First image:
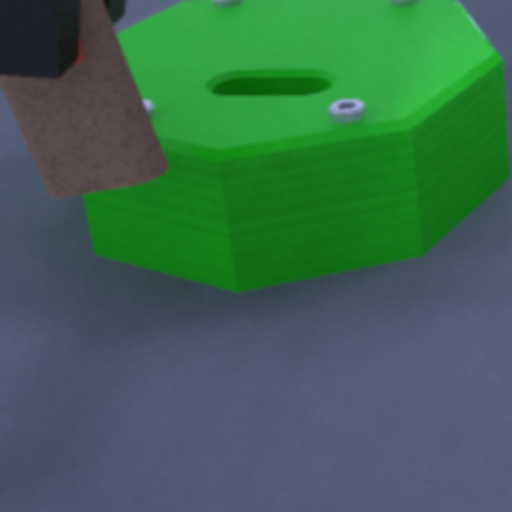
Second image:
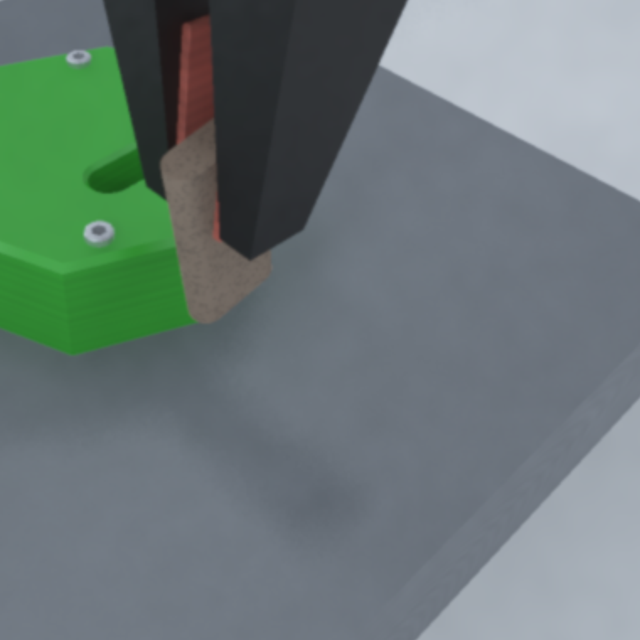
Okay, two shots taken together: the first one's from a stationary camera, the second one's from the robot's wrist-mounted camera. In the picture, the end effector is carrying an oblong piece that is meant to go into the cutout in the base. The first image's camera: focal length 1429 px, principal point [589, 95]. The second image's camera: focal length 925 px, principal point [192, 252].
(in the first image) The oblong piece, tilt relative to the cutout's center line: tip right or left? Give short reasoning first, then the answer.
Tip at [109, 179]
10 mm back along its center line: [80, 112]
If it were straight, that would be at [96, 109]
The difference has a component of 15.9 px left
At about 8.34 px/mm, that's 15.9 / 8.34 = 1.9 mm
Its top leans asin(1.9 / 10) = 11° that way, so its tip points right
Final answer: right
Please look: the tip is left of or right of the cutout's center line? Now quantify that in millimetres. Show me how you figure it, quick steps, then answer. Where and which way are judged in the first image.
Tip at [109, 179], cutout at [271, 82]
Gap along the axis ≈ 3.2 mm
Pushed straight in, it lands at [113, 201]
Its miss has a component of 173.1 px left
Scale that way ≈ 7.28 px/mm
Offset = 173.1 / 7.28 = 23.8 mm
Final answer: left, 23.8 mm
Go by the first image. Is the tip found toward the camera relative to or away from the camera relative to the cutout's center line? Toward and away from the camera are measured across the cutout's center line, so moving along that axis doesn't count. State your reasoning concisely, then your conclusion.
The first image: tip at [109, 179], cutout at [271, 82]
The second image: tip at [230, 287], cutout at [130, 164]
Let g be the gap along the axis, d the offset away from the first image's camera, and s the offset to the right in the first image
s ≈ -23.8 mm
In the first image it looks -9.9 mm out along the axis: 0.92 g + 0.39 d + 0.02 s = -9.9
In the second image it looks 15.0 mm across the axis (right is positive): -0.86 d + 0.51 s = 15.0
Solving: g = 3.1 mm, d = -31.6 mm
Final answer: toward
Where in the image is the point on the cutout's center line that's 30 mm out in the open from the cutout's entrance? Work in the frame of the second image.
[124, 23]
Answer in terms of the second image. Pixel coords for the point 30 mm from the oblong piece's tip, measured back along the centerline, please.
[214, 160]
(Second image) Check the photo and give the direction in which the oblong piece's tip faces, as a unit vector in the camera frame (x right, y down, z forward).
[0.10, 0.60, 0.79]
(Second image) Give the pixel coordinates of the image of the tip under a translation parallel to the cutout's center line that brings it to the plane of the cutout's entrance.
[229, 301]
